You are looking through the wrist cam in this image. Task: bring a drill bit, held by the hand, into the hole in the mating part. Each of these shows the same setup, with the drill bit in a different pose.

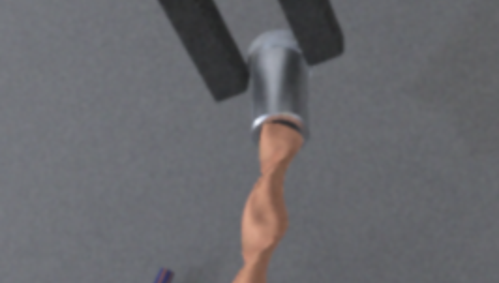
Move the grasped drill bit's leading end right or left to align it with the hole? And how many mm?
Left, 1 mm

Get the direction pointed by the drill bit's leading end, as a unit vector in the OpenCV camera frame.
[0.17, -0.81, 0.56]

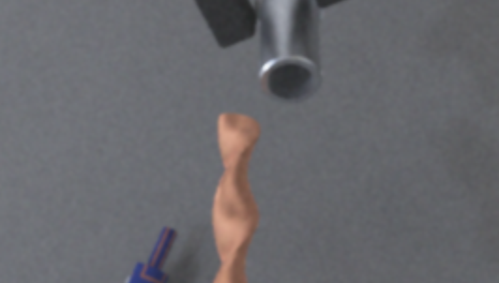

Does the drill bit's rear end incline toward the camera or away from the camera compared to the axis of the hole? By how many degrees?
0°

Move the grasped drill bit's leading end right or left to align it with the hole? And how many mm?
Right, 11 mm

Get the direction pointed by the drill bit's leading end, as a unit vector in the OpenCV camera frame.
[0.03, -0.84, 0.54]

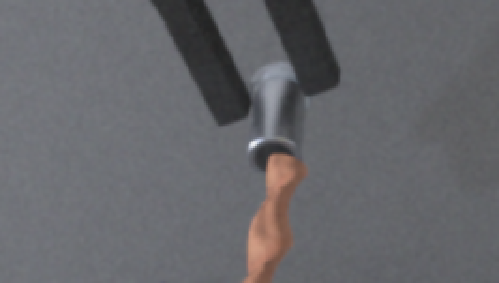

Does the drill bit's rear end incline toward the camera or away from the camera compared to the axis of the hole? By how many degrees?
Toward, 4°

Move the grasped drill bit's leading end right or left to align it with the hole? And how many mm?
Left, 4 mm

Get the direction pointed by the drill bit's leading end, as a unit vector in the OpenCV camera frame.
[0.20, -0.72, 0.67]

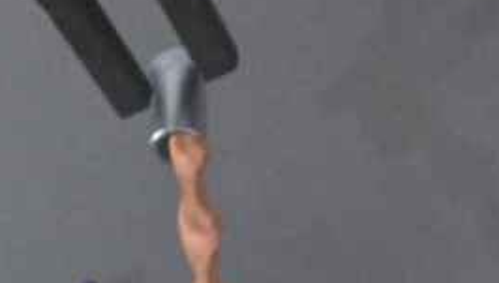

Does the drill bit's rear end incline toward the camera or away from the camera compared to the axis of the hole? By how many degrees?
Toward, 3°

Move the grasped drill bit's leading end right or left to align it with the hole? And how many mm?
Left, 3 mm

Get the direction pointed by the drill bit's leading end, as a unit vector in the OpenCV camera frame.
[-0.14, -0.78, 0.61]

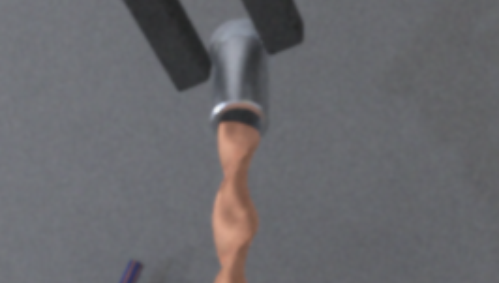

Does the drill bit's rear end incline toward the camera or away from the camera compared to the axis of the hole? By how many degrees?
0°

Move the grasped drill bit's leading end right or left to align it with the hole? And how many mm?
0 mm

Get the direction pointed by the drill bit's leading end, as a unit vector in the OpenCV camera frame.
[0.03, -0.82, 0.57]

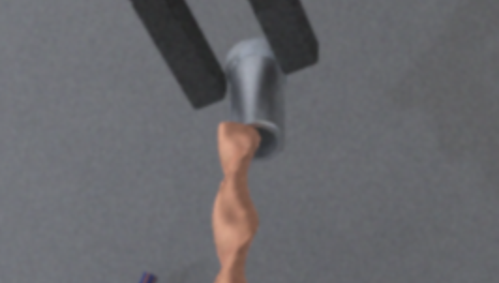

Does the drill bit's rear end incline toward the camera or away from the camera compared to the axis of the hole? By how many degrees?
0°

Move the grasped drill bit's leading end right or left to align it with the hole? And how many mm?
Right, 4 mm

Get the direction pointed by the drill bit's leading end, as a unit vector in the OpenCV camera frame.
[0.03, -0.82, 0.57]

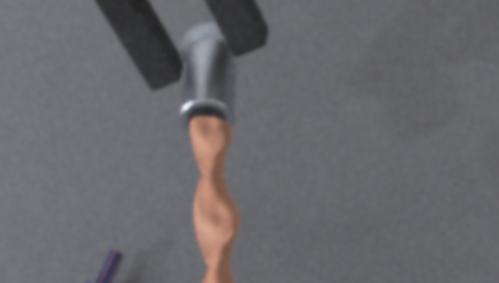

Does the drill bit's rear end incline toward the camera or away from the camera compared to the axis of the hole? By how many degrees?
Away, 1°

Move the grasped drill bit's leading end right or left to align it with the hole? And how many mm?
Left, 1 mm

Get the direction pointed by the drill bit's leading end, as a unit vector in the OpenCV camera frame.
[-0.06, -0.83, 0.55]

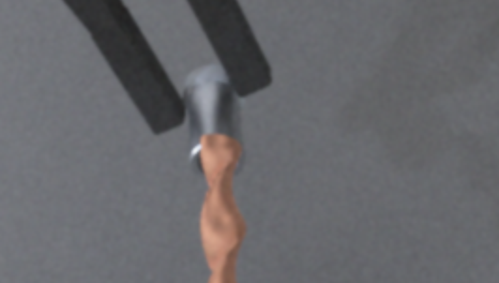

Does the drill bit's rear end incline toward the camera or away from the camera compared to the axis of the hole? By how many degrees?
0°

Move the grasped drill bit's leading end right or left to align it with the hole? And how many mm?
Left, 1 mm

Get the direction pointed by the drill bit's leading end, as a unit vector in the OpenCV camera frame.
[-0.03, -0.78, 0.62]
